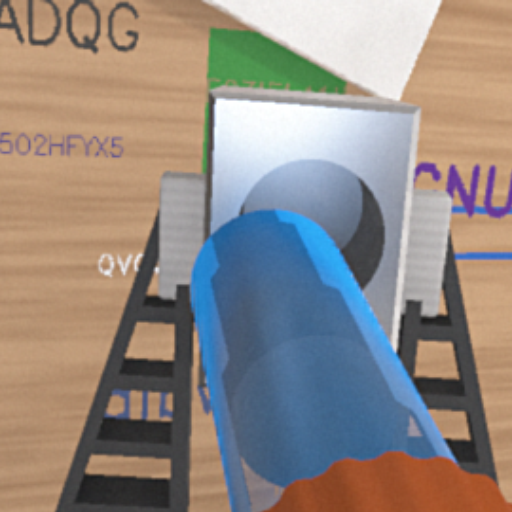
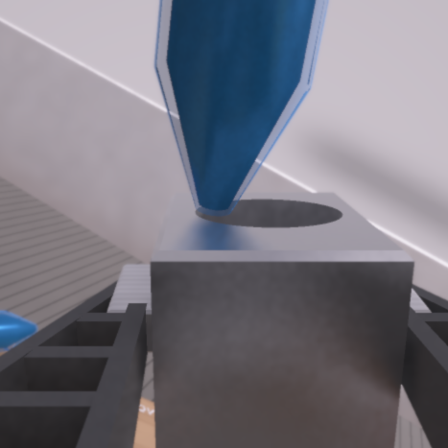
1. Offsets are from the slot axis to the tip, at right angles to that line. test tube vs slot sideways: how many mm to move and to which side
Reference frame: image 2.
9.1 mm, right
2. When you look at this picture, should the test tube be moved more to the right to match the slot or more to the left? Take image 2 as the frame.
right
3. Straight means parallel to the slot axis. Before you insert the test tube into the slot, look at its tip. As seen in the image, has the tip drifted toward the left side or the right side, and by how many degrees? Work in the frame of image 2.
The left side, 8.0 degrees
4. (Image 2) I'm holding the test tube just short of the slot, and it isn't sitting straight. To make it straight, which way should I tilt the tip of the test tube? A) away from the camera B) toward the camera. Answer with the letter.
B
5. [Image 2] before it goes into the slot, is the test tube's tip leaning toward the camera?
no
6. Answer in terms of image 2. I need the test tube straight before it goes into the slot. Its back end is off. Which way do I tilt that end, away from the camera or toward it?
Away from the camera.
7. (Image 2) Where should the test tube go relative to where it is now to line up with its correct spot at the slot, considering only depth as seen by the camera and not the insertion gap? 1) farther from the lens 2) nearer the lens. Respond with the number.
1
